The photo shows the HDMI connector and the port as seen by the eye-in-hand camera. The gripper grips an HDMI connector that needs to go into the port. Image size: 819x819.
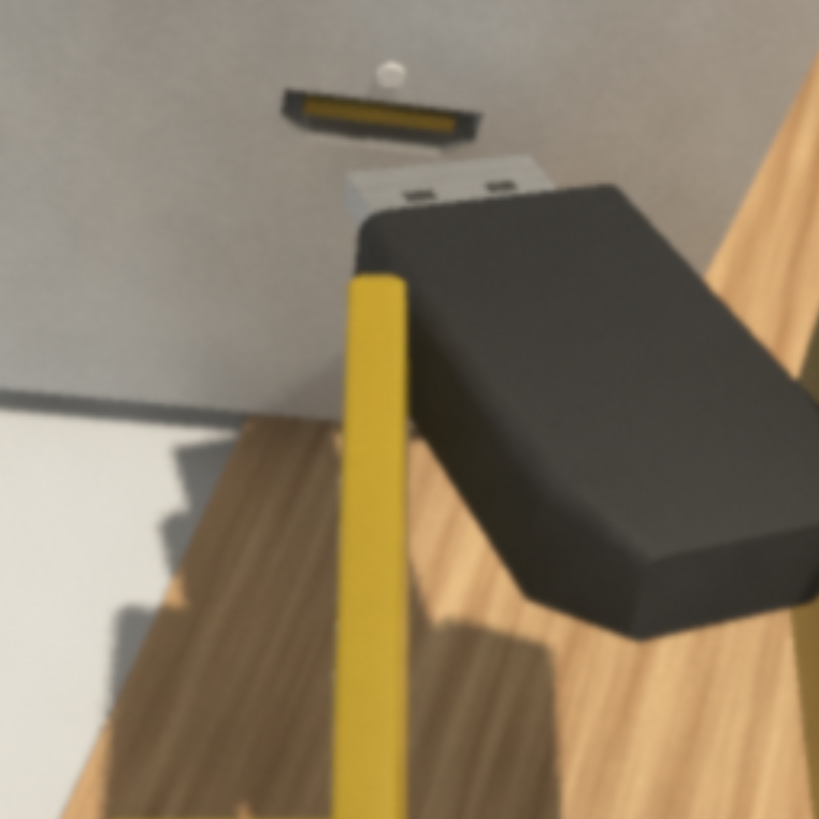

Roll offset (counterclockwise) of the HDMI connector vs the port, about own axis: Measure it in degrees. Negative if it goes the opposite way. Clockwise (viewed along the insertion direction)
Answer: 0
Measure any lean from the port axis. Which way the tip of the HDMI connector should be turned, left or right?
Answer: It should be turned to the right.
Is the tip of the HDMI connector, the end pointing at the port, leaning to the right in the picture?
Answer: No
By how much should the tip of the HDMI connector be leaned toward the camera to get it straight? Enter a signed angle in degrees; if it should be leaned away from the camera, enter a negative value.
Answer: 17°
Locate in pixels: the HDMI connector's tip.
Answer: [433, 189]
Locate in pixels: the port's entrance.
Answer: [379, 124]
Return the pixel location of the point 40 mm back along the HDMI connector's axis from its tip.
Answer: [710, 546]
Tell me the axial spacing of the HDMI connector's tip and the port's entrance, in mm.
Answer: 6.6 mm
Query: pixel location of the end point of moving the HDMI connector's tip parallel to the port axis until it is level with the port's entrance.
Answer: [433, 120]
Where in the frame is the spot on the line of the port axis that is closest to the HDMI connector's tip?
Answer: [378, 192]
